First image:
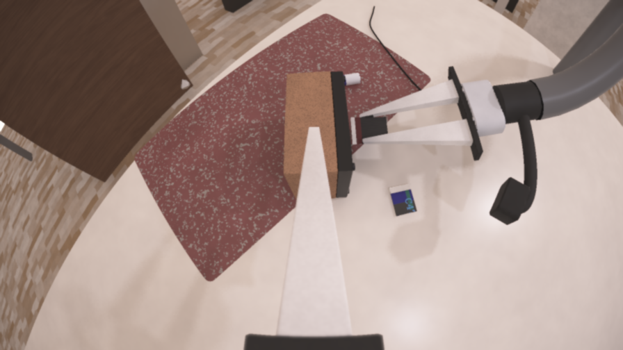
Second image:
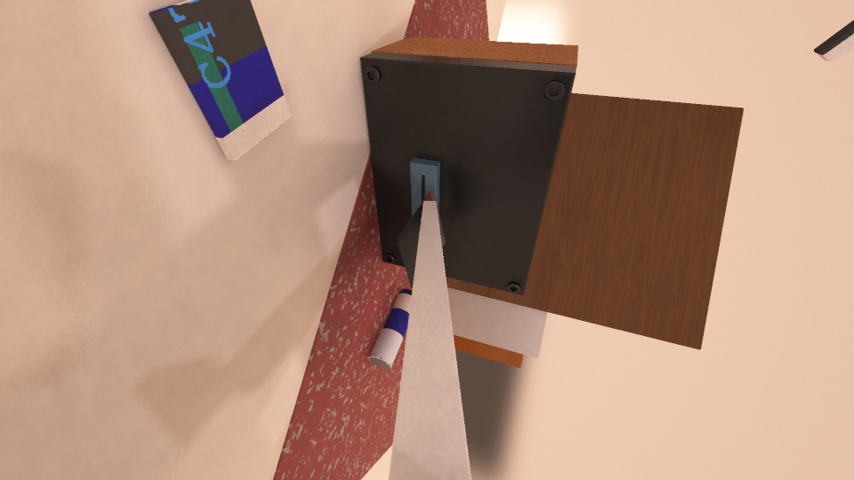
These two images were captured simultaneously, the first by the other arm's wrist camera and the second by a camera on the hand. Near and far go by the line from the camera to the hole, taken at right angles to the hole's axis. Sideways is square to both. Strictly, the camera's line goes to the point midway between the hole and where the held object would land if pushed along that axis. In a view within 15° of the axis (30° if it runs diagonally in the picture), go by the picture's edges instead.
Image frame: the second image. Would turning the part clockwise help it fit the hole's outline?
Yes.

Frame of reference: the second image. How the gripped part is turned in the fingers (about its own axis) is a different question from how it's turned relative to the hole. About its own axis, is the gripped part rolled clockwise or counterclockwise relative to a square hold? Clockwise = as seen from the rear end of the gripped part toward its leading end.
Counterclockwise

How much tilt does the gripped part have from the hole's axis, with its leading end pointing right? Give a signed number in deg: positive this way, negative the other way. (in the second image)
0

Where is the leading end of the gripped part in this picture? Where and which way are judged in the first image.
(351, 130)

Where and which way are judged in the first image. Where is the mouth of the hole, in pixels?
(349, 137)

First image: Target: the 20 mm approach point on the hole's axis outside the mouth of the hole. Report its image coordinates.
(368, 136)

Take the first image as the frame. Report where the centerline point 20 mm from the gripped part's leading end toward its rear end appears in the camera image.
(370, 130)

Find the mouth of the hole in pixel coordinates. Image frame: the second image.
(423, 205)

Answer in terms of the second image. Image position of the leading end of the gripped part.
(439, 216)

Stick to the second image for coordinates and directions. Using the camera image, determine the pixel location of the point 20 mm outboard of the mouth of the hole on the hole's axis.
(406, 230)

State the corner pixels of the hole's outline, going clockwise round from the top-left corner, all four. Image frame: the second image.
(421, 175), (424, 175), (425, 232), (422, 231)

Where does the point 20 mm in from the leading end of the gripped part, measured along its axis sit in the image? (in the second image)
(423, 242)

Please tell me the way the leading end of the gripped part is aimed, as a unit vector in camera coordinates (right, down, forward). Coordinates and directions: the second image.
[0.33, -0.57, 0.75]

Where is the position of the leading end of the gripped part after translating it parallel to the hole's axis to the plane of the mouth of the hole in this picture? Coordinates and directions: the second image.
(440, 214)

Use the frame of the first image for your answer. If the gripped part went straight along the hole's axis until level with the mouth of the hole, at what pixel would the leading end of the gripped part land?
(349, 130)
